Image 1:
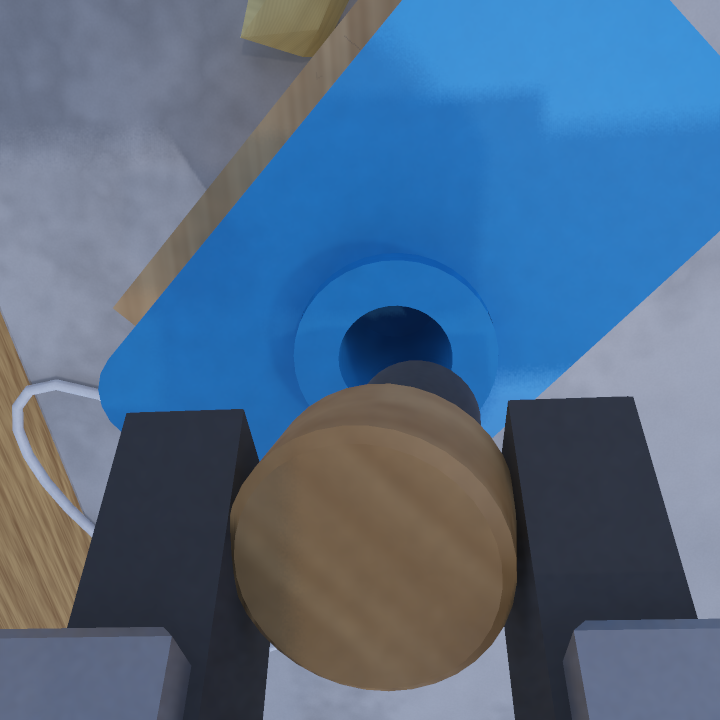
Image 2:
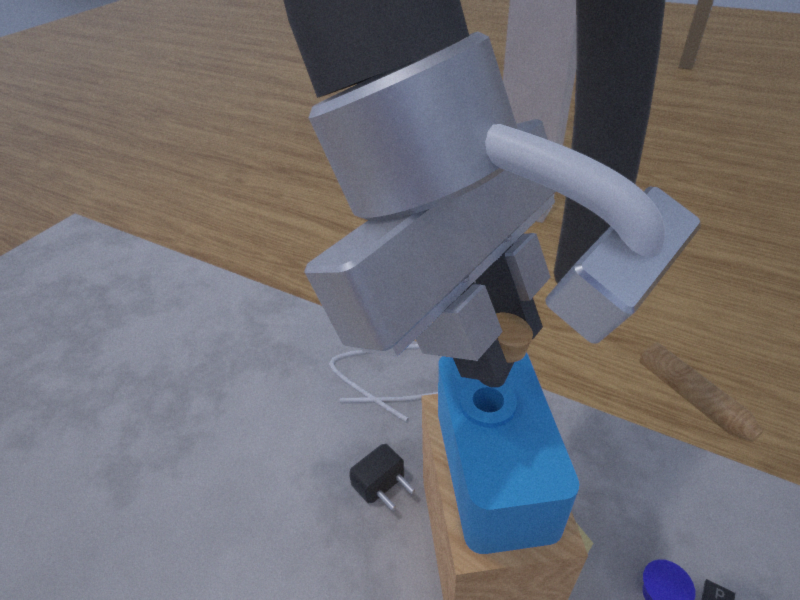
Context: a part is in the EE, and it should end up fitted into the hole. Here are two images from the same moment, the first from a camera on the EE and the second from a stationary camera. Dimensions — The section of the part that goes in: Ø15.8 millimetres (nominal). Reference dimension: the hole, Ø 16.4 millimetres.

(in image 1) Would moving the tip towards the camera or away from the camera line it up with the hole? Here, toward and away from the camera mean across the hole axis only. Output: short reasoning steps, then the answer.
Image 1: tip at (418, 420), hole at (395, 360)
Image 2: tip at (491, 376), hole at (488, 399)
Let g be the gap along the axis, d the offset away from image 1's camera, and s the offset to the right in image 1
s ≈ 2.6 mm
In image 1 it looks 6.9 mm out along the axis: 0.37 g + 0.93 d - 0.03 s = 6.9
In image 2 it looks 11.3 mm out along the axis: 0.61 g + 0.35 d - 0.71 s = 11.3
Solving: g = 22.3 mm, d = -1.4 mm
Answer: Away
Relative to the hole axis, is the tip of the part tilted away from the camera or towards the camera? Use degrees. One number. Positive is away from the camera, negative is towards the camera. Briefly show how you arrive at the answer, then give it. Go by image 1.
Tip at (418, 420)
30 mm back along its center line: (371, 550)
If it were straight, that would be at (428, 591)
The difference has a component of 37.7 px towards the camera
At about 10.55 px/mm, that's 37.7 / 10.55 = 3.6 mm
Its rear end leans asin(3.6 / 30) = 7° that way, so its tip points away from the camera
Answer: 7
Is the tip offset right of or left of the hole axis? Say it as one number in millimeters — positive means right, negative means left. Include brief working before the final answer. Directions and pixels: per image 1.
Tip at (418, 420), hole at (395, 360)
Gap along the axis ≈ 22.2 mm
Pushed straight in, it lands at (413, 350)
Its miss has a component of 18.6 px right
Scale that way ≈ 7.0 px/mm
Offset = 18.6 / 7.0 = 2.7 mm
Answer: 2.7
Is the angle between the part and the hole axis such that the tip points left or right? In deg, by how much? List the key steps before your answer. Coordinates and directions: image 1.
Tip at (418, 420)
30 mm back along its center line: (371, 550)
If it were straight, that would be at (428, 591)
The difference has a component of 55.7 px left
At about 12.82 px/mm, that's 55.7 / 12.82 = 4.3 mm
Its rear end leans asin(4.3 / 30) = 8° that way, so its tip points right
Answer: Right, 8 degrees
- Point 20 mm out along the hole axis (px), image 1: (395, 422)
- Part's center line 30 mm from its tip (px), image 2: (507, 332)
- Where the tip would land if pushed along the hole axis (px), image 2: (487, 404)
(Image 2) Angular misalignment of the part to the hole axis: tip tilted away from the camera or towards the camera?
Towards
